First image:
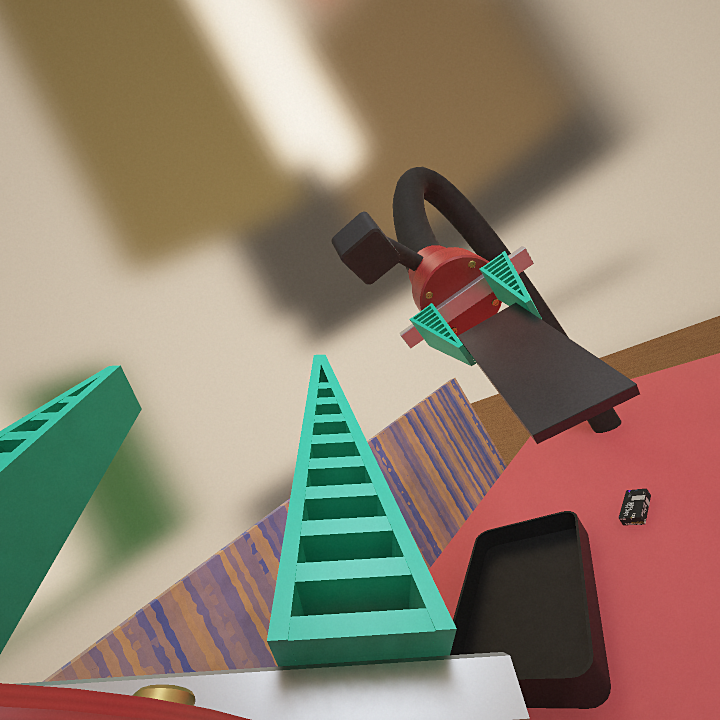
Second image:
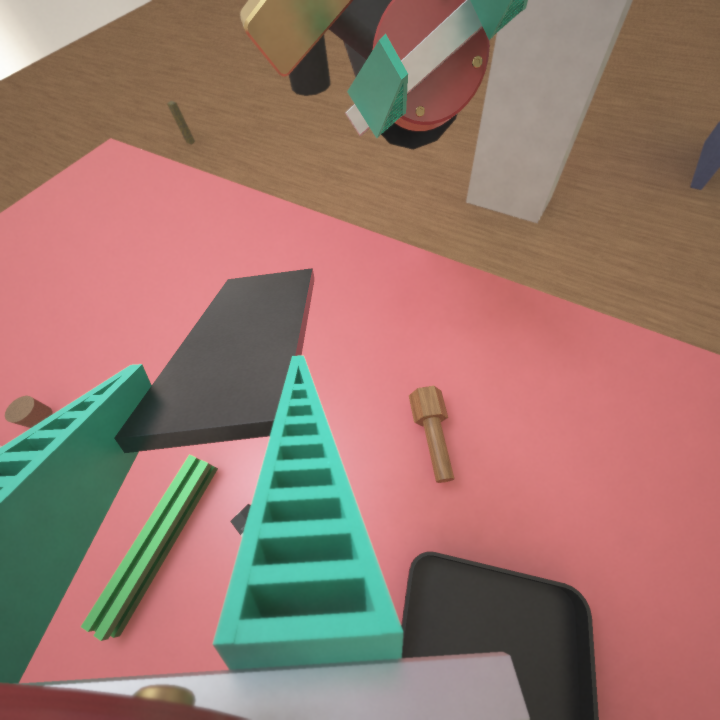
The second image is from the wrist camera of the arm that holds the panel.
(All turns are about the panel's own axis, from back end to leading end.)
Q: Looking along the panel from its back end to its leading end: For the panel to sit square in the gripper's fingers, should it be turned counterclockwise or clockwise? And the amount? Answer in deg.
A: clockwise, 4.6°

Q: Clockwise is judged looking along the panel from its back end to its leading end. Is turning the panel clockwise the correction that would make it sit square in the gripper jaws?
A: yes
